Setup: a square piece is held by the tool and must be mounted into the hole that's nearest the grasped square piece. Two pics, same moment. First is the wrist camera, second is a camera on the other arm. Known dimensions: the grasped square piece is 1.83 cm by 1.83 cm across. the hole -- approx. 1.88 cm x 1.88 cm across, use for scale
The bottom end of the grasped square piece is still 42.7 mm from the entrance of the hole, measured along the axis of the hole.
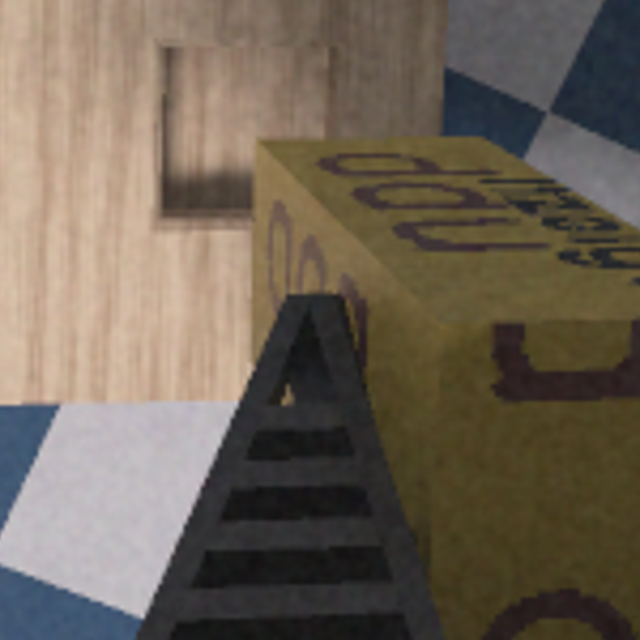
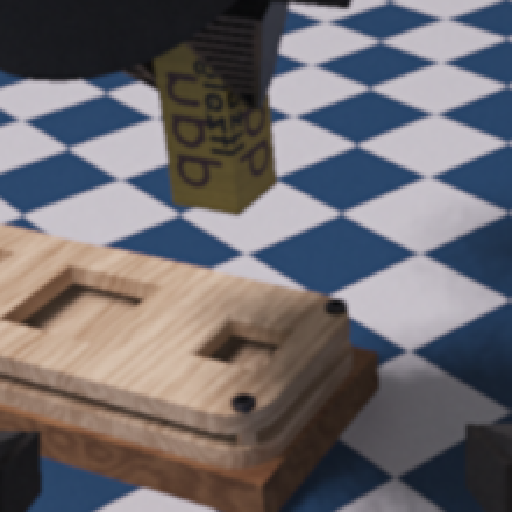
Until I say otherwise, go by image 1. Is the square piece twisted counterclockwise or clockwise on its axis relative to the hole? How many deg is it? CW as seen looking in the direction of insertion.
1 deg counterclockwise
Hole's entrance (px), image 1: (251, 136)
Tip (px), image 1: (363, 248)
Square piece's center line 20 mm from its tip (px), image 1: (440, 325)
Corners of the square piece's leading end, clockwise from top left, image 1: (255, 139), (480, 136), (468, 353), (248, 359)
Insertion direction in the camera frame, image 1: [-0.08, -0.20, 0.98]
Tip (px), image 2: (225, 194)
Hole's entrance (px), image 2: (242, 341)
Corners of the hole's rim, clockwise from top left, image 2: (191, 352), (230, 316), (292, 330), (254, 368)
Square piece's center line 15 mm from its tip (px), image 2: (219, 136)
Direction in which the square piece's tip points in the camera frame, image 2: [0.06, 0.87, 0.48]
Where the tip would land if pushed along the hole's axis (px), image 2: (243, 343)
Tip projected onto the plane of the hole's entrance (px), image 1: (256, 143)
